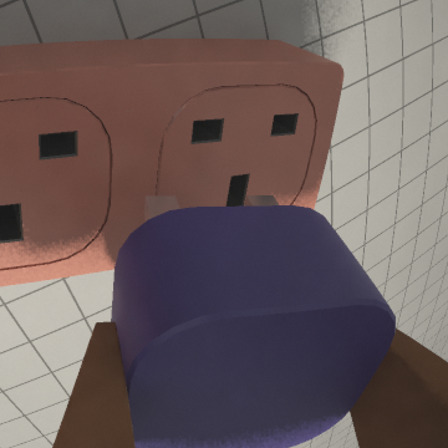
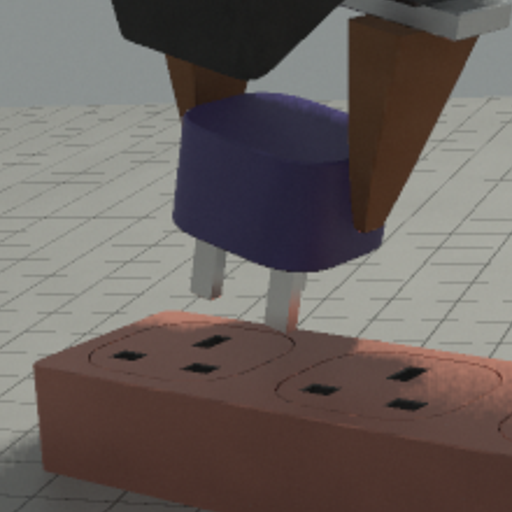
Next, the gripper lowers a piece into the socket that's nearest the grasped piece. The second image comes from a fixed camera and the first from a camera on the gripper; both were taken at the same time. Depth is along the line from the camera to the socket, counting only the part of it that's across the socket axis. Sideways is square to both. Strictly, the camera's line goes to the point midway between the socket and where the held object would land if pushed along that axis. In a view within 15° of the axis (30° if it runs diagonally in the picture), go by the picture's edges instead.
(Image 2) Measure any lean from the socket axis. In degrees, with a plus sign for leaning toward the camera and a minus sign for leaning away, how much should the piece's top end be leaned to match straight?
-9°
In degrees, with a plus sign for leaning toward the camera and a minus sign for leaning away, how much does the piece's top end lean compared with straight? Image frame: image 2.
+9°
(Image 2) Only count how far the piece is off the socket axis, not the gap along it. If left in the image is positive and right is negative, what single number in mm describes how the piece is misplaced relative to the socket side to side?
-19 mm
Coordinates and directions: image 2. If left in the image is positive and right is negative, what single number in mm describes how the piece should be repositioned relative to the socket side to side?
+19 mm
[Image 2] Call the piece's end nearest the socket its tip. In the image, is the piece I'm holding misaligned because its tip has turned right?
No
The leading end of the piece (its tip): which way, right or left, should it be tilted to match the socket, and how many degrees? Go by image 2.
Right, 11°
